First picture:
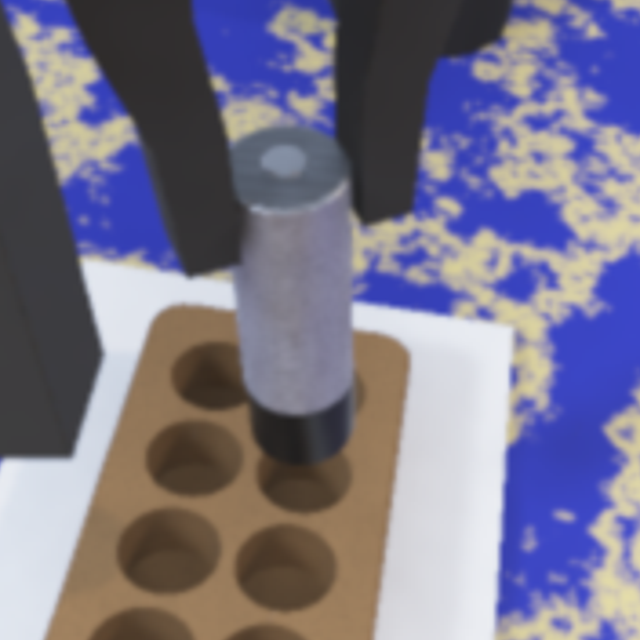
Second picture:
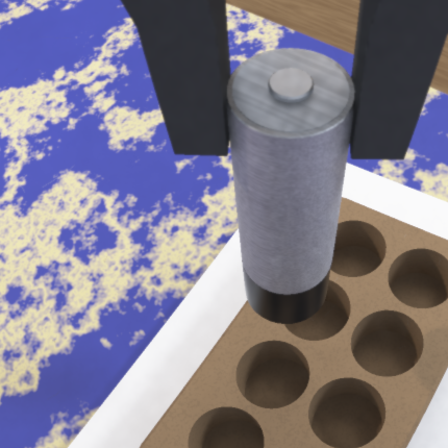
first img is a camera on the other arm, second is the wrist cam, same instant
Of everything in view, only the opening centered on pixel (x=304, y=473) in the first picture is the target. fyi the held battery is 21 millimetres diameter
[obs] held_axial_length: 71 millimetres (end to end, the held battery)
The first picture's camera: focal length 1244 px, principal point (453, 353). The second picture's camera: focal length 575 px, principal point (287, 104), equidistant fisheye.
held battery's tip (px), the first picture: (302, 423)
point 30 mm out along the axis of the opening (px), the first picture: (312, 390)
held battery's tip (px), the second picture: (286, 287)
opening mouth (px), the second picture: (272, 373)
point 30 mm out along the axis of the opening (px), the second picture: (259, 338)
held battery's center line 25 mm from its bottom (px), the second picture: (287, 236)
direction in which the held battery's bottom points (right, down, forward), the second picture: [-0.01, 0.71, 0.71]
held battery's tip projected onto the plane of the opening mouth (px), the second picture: (297, 337)
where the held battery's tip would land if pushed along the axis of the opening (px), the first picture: (293, 523)

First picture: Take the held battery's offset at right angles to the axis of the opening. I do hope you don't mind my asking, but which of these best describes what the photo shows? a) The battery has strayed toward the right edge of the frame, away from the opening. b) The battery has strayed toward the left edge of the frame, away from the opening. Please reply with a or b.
b

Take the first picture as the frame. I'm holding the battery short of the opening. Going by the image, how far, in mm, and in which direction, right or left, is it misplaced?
1.4 mm, left

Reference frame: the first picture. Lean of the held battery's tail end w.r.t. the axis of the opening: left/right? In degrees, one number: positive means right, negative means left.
-5.3

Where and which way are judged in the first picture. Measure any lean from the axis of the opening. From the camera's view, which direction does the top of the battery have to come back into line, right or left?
Right

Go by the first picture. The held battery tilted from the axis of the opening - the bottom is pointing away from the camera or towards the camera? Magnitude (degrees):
2.9 deg away

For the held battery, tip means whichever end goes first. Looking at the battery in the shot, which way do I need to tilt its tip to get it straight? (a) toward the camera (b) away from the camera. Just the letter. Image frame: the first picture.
a

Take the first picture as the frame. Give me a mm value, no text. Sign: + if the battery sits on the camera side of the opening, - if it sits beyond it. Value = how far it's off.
13.9

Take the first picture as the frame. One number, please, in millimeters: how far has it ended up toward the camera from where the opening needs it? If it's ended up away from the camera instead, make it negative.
+13.9 mm
